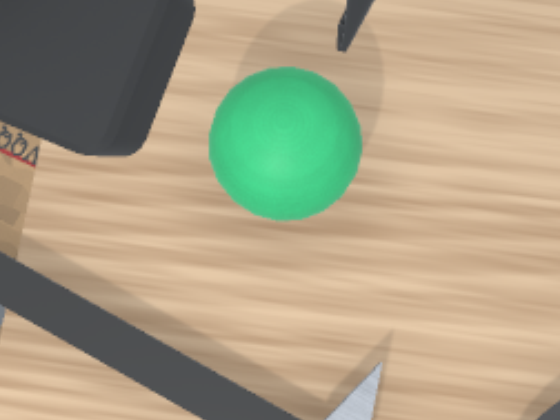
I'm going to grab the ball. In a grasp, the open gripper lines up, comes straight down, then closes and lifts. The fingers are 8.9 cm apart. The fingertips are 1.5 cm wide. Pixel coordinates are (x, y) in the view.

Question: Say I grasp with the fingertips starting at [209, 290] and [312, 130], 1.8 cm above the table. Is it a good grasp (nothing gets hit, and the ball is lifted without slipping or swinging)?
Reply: No.
